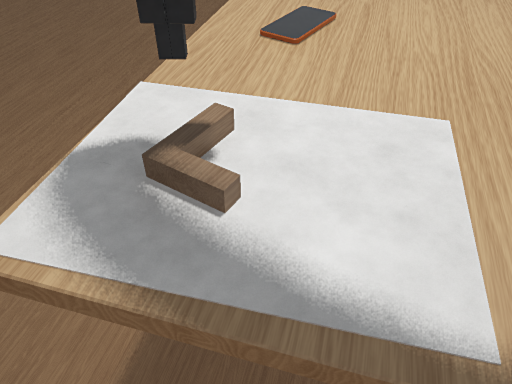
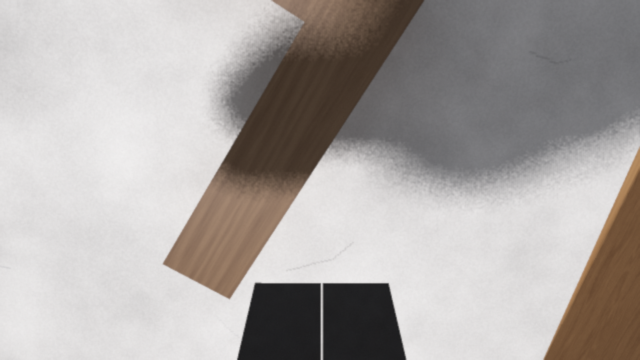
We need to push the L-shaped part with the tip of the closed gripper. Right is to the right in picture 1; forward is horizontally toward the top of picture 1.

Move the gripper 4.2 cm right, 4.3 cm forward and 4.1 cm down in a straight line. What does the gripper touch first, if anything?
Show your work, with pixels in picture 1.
Path of the gripper's tip: [173, 56] to [224, 77]
Height above the table: 9.6 cm to 5.5 cm
Nothing is in the way.
Answer: Nothing
